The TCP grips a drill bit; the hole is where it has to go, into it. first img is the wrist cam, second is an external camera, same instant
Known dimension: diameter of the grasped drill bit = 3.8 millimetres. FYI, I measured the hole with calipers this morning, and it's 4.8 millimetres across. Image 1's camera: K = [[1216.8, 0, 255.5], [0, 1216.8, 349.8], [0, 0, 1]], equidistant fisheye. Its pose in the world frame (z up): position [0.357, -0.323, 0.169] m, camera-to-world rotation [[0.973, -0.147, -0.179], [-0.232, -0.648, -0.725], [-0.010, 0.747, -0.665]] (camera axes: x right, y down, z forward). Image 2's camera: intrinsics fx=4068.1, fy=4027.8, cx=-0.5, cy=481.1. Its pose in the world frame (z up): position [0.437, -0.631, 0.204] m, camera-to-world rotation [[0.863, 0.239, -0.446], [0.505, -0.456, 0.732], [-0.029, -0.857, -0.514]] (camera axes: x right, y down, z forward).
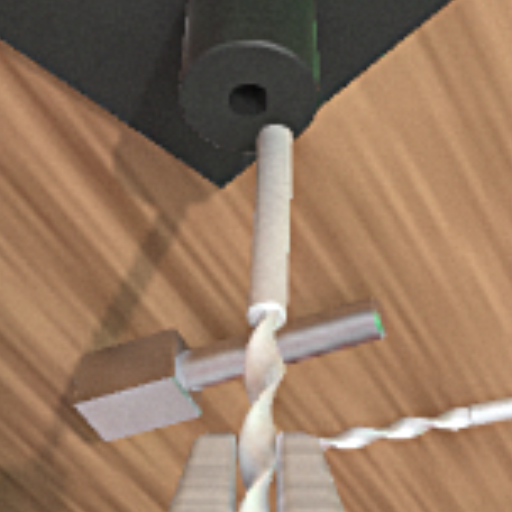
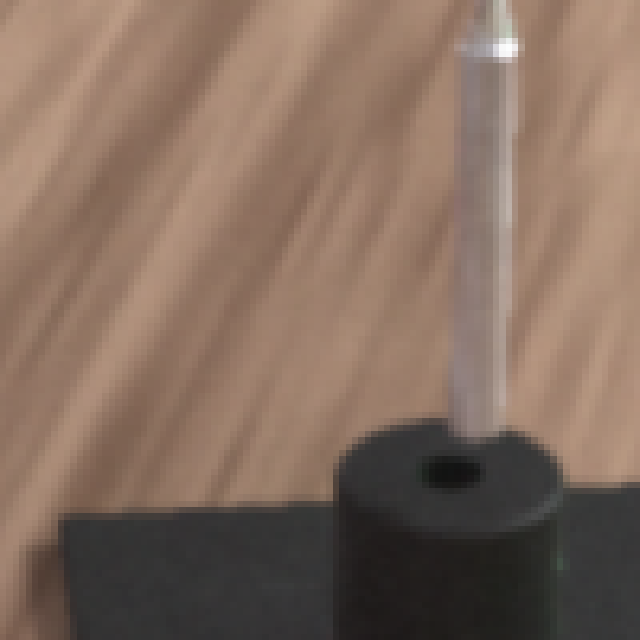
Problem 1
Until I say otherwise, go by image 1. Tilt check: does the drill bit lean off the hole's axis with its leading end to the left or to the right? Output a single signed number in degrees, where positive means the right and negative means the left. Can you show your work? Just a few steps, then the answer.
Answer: Leading end at (275, 136)
50 mm back along its center line: (257, 493)
If it were straight, that would be at (276, 505)
The difference has a component of 18.6 px to the left
At about 11.87 px/mm, that's 18.6 / 11.87 = 1.6 mm
Its tail end leans asin(1.6 / 50) = 2° that way, so its leading end points to the right
So: 2
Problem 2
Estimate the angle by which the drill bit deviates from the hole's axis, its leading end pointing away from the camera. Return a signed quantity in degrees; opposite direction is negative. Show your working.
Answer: If it were straight, the drill bit would be seen about 38° from end-on
It's seen about 36° from end-on
Its tail end leans 38 - 36 = 2° nearer to the camera, so its leading end points further from the camera
So: 2
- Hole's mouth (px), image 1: (249, 100)
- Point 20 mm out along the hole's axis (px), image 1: (246, 215)
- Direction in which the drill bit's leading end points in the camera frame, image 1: [0.04, -0.72, 0.69]
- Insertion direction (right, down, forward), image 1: [0.01, -0.75, 0.66]
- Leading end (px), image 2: (475, 431)
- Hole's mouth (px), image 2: (449, 472)
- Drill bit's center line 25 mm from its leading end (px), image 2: (485, 101)
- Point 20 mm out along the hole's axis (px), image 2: (457, 223)
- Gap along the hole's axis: 5.1 mm
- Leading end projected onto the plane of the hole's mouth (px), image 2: (473, 493)
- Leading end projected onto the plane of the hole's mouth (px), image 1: (275, 108)
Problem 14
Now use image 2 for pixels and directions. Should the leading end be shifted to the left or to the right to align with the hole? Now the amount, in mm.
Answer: Left, 1.7 mm
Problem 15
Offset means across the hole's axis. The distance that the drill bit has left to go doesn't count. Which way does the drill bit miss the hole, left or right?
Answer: right
